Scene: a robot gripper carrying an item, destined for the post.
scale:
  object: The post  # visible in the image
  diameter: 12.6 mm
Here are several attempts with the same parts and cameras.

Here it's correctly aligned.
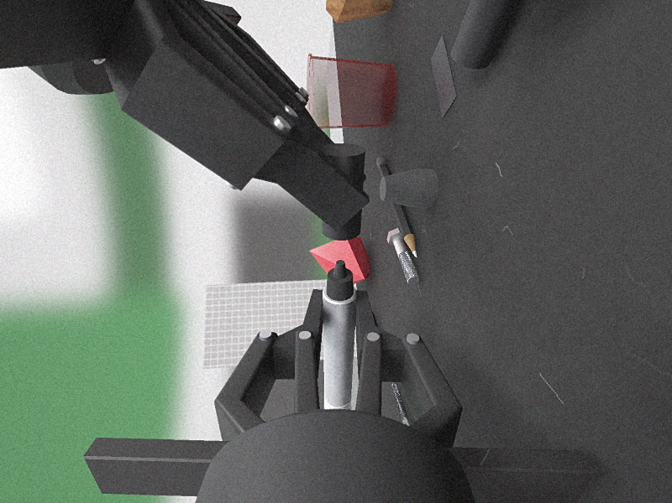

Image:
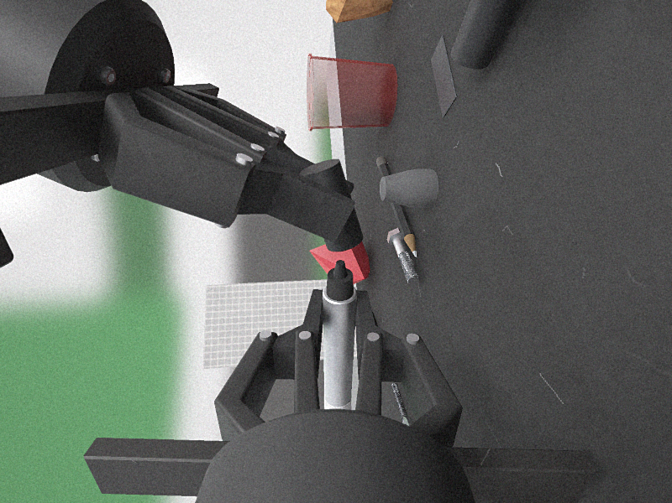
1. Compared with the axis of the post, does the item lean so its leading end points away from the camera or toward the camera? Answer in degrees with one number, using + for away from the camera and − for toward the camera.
-5
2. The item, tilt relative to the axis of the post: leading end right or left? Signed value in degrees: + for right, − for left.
18
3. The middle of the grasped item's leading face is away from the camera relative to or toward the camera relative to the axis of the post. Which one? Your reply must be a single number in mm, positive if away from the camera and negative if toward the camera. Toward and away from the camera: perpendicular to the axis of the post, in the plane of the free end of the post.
0.7
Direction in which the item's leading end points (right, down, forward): [0.30, 0.84, 0.44]
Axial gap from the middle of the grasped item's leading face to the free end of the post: 9.9 mm

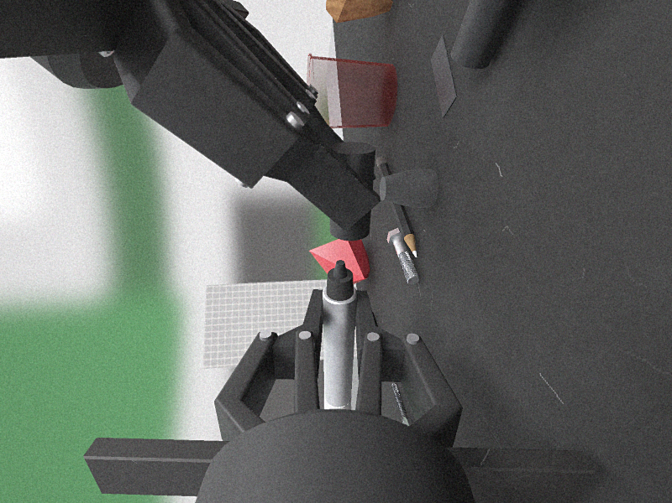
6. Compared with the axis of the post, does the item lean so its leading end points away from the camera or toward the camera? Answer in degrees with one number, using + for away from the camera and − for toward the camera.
-1
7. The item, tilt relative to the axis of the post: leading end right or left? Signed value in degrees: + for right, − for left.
0
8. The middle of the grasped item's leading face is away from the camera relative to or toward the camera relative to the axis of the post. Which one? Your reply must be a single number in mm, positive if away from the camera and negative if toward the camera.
-2.1
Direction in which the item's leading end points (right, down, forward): [-0.01, 0.85, 0.53]
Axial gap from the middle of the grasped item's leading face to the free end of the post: 16.8 mm

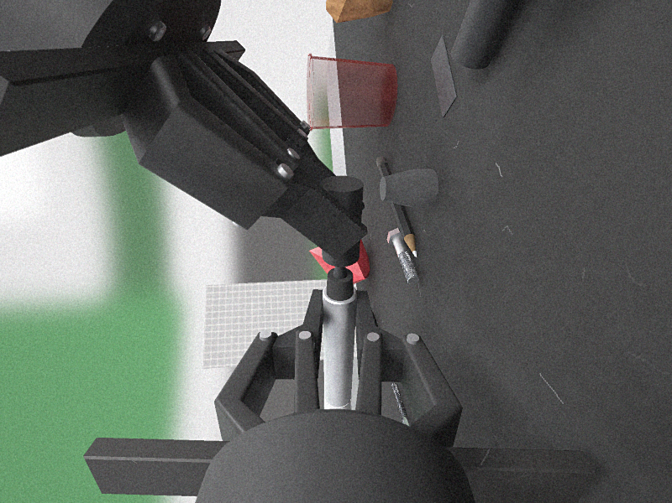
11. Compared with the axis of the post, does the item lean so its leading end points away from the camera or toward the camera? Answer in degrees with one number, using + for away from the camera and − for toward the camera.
0
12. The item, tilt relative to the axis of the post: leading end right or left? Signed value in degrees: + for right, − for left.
0
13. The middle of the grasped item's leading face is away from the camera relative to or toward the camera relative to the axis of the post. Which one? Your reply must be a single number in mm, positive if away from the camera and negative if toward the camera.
-0.1
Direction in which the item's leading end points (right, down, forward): [-0.01, 0.83, 0.55]
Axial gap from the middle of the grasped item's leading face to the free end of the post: 3.2 mm
